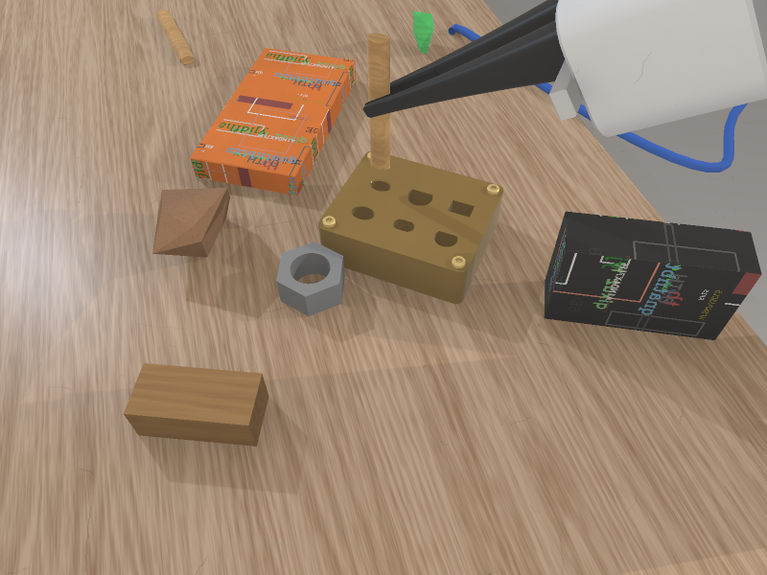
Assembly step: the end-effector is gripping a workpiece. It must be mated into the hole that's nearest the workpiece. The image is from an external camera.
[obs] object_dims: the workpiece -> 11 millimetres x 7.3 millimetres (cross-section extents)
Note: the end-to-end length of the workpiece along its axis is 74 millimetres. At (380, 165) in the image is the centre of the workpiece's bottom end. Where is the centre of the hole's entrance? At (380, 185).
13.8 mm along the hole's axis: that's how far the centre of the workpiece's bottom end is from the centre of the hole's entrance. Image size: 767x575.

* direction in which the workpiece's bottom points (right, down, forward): [0.01, 0.63, 0.78]
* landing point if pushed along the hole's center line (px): (380, 185)
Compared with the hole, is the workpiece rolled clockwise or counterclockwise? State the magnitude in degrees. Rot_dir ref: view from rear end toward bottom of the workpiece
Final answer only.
0.0°
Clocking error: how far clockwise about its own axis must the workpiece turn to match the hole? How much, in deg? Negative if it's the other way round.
0.0
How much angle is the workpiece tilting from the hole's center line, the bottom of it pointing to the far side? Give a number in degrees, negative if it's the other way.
-0.1
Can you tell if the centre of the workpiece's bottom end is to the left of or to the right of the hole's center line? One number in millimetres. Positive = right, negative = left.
0.2
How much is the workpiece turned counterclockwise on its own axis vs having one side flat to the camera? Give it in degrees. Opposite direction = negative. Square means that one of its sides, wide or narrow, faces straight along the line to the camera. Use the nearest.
-24.2
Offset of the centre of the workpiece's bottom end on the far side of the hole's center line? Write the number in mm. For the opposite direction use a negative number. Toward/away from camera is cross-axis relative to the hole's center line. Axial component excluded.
0.1
